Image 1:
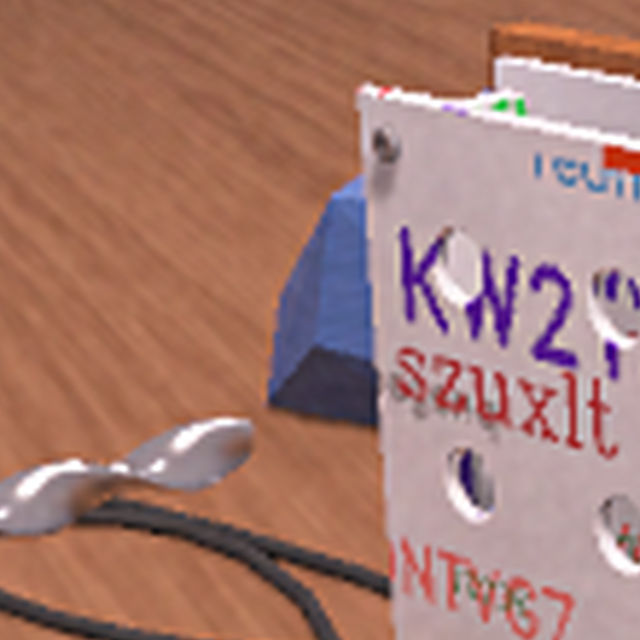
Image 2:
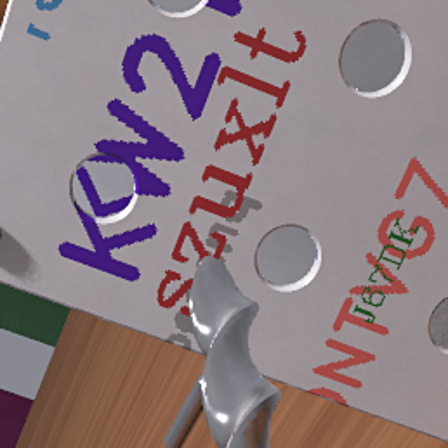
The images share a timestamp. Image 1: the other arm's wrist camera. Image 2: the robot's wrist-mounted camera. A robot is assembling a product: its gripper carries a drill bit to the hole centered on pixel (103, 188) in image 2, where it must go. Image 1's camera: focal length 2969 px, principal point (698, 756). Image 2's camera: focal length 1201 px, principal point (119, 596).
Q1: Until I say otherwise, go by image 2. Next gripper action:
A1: Swing the drill bit's back end 9° toward the top of the picture, pivoting on its leading end. Shift the drill bit 11.9 mm to the left and 3.7 mm toward the top of the picture. Then guide it straight in.
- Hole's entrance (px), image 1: (457, 266)
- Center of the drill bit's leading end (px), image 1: (244, 442)
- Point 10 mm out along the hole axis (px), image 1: (388, 284)
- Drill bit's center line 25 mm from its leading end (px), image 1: (29, 505)
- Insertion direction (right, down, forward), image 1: [0.70, -0.31, 0.64]
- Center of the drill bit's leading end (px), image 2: (219, 284)
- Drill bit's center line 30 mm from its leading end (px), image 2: (248, 430)
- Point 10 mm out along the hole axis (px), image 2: (104, 205)
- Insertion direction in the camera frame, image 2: [-0.02, -0.50, 0.87]
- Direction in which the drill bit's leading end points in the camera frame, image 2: [-0.02, -0.62, 0.78]
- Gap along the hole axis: 31.4 mm
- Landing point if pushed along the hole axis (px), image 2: (197, 218)
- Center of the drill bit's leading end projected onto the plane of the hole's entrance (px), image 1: (467, 375)
